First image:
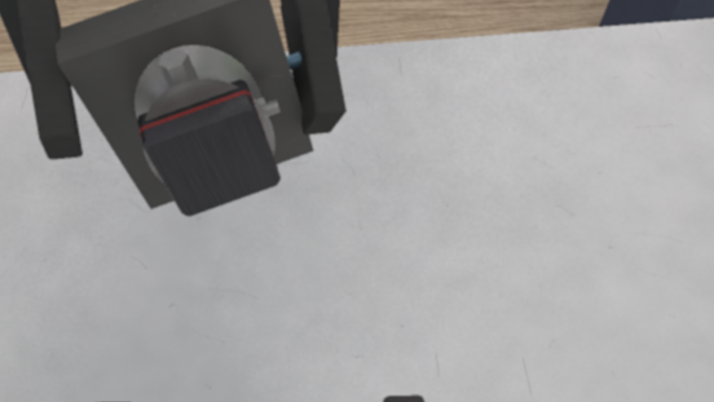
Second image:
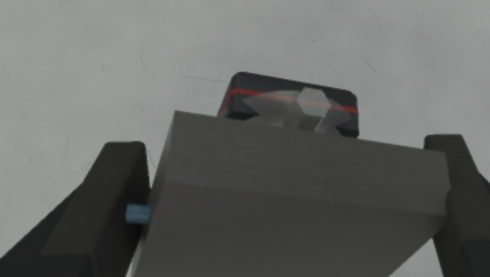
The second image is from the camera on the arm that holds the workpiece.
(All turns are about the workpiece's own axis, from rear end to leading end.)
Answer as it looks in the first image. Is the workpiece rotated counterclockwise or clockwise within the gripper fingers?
counterclockwise
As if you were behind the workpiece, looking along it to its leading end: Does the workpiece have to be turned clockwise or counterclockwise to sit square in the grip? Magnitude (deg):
counterclockwise, 18°
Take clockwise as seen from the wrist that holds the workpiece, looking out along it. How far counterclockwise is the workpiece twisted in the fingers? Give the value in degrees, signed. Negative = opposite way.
-18
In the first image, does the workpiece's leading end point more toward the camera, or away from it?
toward
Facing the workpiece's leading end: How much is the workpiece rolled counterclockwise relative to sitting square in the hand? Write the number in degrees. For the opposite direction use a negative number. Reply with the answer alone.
18
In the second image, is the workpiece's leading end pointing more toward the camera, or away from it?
away
